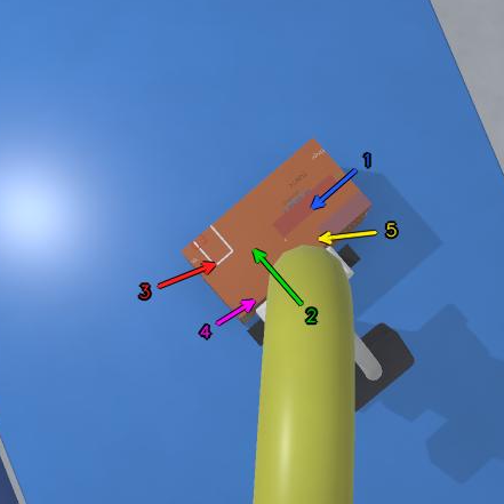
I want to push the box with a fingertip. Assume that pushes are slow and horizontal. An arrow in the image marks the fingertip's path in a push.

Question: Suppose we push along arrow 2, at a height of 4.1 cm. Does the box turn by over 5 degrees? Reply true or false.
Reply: true
